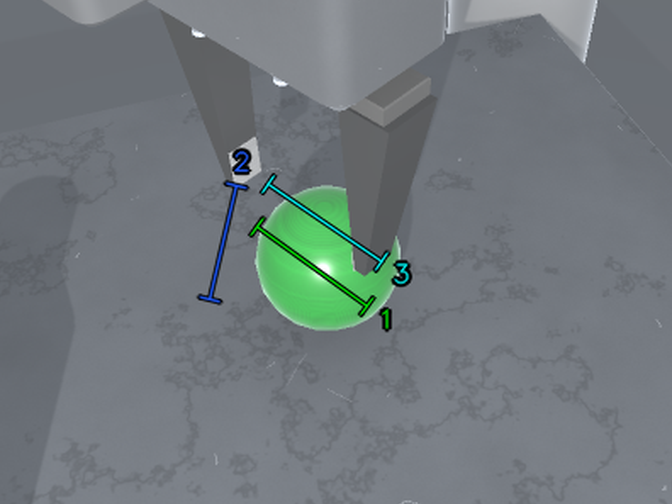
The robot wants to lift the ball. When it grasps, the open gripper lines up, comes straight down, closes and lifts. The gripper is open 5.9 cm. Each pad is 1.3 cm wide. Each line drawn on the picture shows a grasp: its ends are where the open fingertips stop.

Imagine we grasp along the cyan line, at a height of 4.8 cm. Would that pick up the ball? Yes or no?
No
